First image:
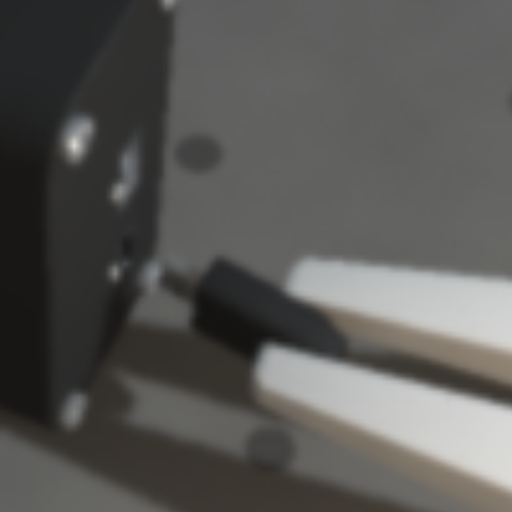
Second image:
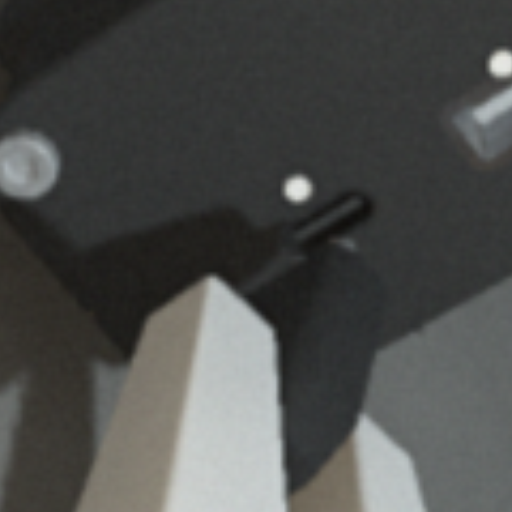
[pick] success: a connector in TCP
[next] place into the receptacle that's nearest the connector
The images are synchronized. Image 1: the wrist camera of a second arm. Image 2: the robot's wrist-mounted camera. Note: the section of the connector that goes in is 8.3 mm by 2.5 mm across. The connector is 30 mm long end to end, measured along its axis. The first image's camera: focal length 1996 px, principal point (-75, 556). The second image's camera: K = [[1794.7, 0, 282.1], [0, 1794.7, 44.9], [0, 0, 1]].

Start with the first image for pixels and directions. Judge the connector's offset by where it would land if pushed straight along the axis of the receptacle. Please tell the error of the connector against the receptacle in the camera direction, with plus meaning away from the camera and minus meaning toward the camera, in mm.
+1 mm
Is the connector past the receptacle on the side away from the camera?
Yes
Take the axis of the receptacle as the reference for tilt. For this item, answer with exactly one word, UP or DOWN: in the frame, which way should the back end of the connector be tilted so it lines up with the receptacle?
UP
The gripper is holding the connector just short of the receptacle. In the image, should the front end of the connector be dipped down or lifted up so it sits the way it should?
down
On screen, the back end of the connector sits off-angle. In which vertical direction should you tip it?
Up
